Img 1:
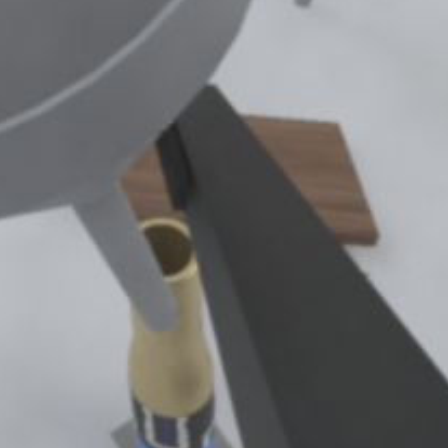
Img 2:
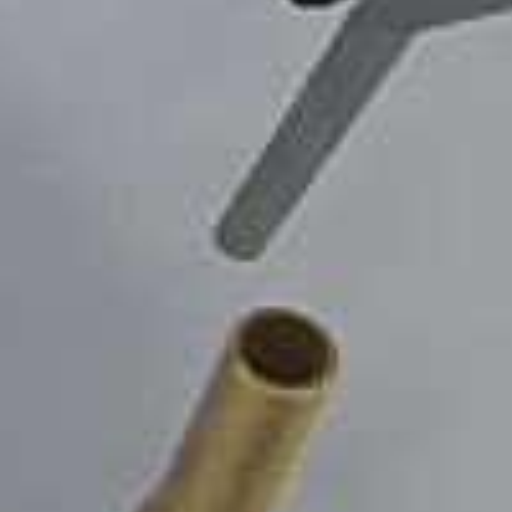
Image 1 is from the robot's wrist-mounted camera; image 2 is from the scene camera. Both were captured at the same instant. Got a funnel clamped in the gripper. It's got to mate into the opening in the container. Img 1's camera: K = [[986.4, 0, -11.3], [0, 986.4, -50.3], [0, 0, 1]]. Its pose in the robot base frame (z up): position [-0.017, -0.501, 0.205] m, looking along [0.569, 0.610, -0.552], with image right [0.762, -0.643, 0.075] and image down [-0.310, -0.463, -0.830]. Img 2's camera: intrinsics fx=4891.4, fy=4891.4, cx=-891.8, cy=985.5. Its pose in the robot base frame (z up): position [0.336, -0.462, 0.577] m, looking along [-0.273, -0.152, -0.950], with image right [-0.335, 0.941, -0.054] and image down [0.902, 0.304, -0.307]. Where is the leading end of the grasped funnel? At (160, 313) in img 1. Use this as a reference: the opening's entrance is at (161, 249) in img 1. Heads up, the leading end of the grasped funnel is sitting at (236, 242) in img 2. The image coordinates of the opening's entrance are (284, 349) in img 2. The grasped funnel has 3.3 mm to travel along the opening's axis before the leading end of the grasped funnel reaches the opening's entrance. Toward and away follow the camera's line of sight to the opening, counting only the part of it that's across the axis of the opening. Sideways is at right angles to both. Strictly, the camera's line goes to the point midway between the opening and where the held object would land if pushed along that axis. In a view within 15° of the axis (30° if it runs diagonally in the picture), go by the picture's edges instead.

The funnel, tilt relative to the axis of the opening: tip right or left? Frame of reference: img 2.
left
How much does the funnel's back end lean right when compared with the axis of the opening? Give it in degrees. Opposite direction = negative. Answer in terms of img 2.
8
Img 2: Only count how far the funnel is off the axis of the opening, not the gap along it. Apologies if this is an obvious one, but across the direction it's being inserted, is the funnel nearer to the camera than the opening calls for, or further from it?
further
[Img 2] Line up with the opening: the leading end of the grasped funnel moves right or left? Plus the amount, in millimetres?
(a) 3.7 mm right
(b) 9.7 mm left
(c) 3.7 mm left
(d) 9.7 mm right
d
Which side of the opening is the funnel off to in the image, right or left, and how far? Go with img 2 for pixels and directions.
Left, 9.7 mm
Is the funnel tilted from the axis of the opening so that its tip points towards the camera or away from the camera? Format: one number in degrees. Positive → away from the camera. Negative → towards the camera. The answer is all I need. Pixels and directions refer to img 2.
-11
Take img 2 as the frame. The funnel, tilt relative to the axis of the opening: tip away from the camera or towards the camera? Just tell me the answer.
towards
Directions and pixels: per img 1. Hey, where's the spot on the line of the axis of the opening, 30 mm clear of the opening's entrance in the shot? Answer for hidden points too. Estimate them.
(153, 134)
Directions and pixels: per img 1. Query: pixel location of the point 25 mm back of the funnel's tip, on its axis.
(111, 223)
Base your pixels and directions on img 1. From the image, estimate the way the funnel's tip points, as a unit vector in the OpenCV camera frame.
[0.37, 0.71, 0.59]
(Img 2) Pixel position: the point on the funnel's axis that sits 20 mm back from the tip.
(321, 115)
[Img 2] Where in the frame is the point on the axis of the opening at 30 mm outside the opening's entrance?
(367, 174)
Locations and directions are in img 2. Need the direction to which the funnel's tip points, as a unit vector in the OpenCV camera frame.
[-0.28, 0.57, 0.77]
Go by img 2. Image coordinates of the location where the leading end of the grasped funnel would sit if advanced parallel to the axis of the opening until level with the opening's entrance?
(228, 261)
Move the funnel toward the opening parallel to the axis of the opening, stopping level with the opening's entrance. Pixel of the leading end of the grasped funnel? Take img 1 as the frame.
(161, 324)
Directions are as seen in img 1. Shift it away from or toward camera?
Away
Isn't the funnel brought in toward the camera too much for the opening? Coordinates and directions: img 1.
Yes
